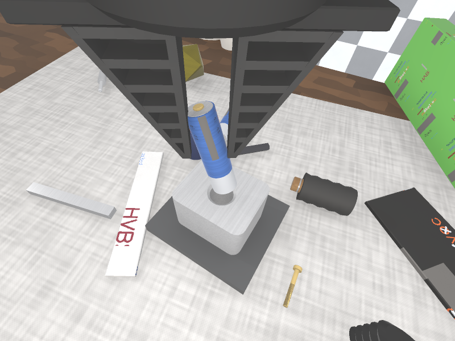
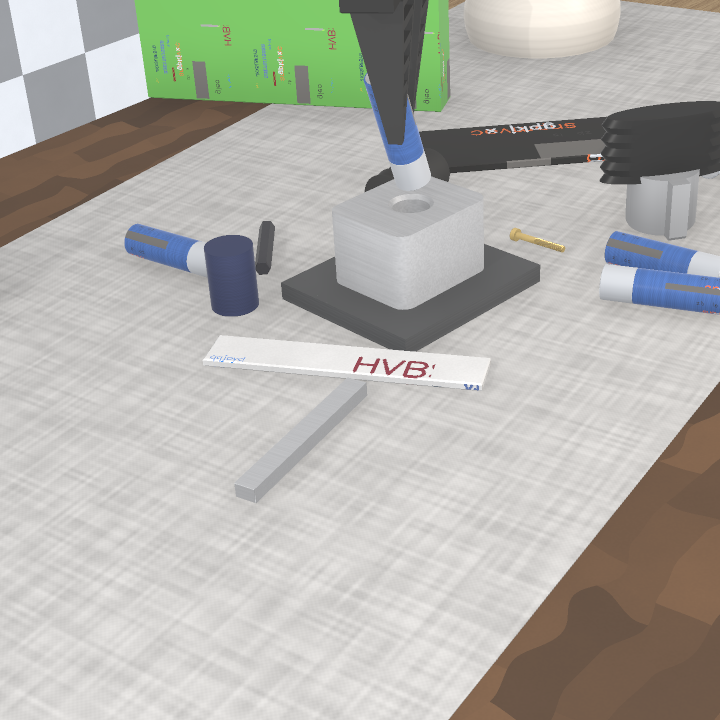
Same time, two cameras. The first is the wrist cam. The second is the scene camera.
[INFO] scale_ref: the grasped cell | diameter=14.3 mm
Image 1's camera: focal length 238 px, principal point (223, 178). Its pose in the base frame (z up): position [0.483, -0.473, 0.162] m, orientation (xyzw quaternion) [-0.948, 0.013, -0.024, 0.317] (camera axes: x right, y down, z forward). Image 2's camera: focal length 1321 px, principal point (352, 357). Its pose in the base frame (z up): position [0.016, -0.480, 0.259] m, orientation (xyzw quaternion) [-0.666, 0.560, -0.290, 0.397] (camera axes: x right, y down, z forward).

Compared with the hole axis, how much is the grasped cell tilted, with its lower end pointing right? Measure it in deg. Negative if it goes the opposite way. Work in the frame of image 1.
16
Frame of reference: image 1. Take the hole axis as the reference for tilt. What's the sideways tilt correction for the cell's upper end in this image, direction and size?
Right, 16°
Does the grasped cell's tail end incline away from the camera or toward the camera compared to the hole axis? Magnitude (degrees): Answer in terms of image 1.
8° away
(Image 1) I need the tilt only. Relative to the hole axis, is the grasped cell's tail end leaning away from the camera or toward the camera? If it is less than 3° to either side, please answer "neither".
away
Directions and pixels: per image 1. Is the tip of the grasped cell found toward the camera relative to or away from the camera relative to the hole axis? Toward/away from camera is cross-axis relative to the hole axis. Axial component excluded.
toward
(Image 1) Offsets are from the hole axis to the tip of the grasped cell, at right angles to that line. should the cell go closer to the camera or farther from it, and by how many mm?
farther from the camera, 1.0 mm
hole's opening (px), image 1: (221, 192)
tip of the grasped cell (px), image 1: (224, 185)
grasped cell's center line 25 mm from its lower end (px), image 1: (213, 152)
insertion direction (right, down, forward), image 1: [-0.04, 0.60, 0.80]
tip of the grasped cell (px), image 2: (413, 179)
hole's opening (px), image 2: (411, 203)
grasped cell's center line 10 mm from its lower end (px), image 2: (407, 159)
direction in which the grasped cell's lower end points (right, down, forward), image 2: [0.27, 0.69, 0.68]
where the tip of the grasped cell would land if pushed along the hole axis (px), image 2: (414, 201)
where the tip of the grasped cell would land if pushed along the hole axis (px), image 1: (224, 194)
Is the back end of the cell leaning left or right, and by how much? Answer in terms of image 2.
Left, 12°
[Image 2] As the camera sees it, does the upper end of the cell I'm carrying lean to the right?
No
